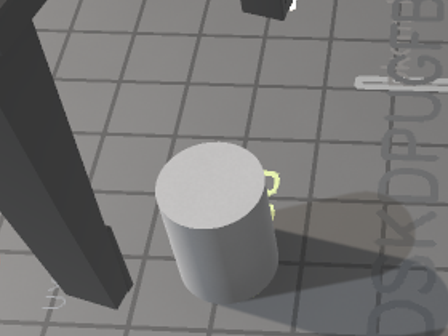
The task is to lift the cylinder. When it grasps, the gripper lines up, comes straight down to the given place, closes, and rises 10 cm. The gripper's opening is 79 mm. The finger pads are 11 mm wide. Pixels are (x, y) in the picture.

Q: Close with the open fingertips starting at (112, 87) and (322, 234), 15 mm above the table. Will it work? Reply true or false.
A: false
